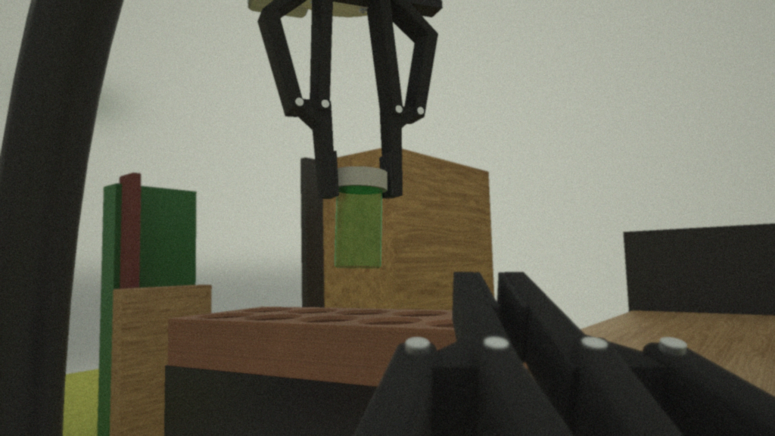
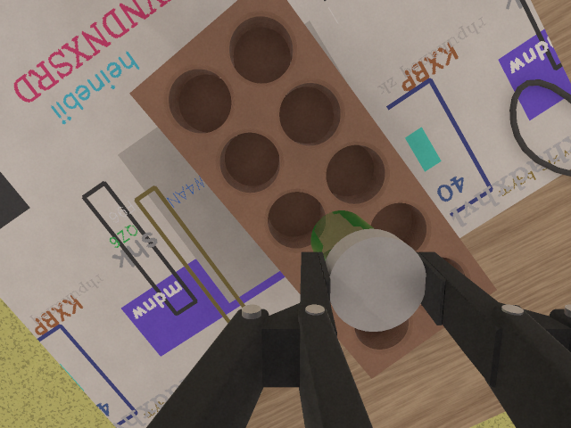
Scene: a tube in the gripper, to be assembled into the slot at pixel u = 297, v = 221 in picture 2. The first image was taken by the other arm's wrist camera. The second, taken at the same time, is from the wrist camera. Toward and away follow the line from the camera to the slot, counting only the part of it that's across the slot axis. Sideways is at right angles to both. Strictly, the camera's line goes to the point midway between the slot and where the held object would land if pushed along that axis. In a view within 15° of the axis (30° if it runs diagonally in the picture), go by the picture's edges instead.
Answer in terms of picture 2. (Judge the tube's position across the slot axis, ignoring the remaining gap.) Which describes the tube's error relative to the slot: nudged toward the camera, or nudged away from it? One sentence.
It's nudged away from the camera.

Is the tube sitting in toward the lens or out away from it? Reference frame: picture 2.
out

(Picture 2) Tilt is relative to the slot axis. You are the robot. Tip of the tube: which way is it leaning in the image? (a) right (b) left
b

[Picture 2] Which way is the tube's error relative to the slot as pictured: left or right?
Right

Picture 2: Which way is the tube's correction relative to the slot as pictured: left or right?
Left
